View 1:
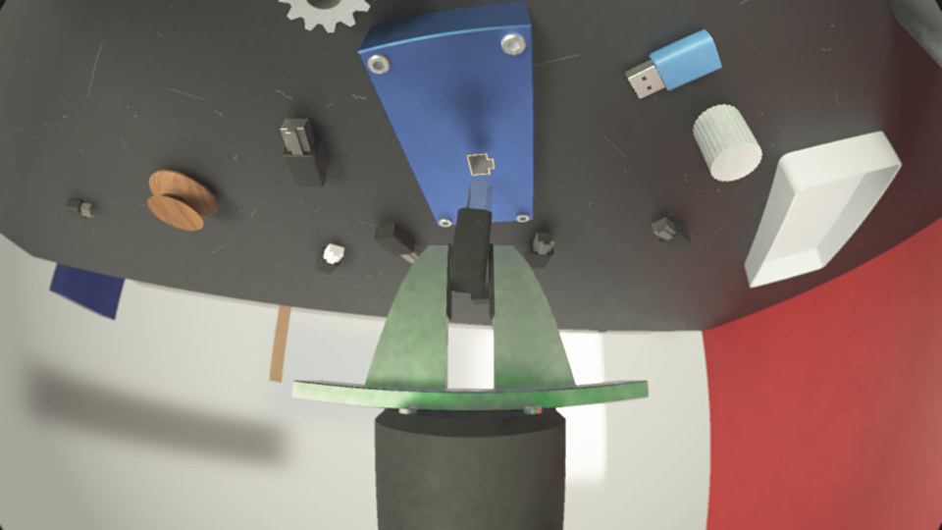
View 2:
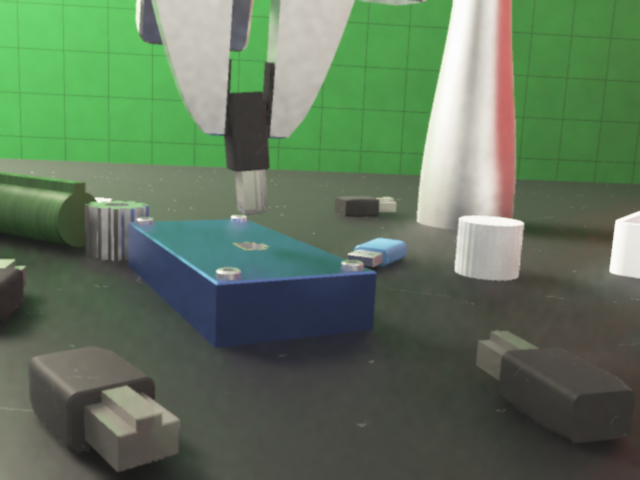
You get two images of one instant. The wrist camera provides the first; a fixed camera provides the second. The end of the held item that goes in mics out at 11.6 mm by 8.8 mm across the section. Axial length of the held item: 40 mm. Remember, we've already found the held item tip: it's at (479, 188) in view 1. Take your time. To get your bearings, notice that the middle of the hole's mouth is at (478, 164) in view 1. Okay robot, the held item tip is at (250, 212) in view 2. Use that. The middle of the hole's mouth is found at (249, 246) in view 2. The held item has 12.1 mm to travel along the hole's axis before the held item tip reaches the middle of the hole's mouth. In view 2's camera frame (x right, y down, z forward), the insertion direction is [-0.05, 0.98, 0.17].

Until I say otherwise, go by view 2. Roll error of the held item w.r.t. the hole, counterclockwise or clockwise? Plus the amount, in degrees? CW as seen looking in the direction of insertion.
9 degrees clockwise
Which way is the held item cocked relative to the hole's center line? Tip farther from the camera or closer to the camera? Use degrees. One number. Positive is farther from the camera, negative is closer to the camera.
1
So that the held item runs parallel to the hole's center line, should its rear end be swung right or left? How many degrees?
6 degrees right
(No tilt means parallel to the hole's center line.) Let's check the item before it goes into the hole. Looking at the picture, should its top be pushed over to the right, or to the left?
Right
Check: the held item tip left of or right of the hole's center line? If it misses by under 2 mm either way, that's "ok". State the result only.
ok
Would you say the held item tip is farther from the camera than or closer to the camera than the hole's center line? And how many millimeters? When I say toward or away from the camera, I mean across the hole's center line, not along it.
0 mm
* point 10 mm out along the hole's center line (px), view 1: (478, 184)
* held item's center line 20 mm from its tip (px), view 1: (473, 232)
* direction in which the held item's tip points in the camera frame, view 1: [0.11, -0.91, 0.40]
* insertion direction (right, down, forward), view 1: [0.01, -0.92, 0.39]
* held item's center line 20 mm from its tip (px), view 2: (246, 154)
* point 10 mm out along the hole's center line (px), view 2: (250, 217)
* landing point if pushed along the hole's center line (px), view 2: (249, 246)
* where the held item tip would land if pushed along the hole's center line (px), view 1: (479, 165)
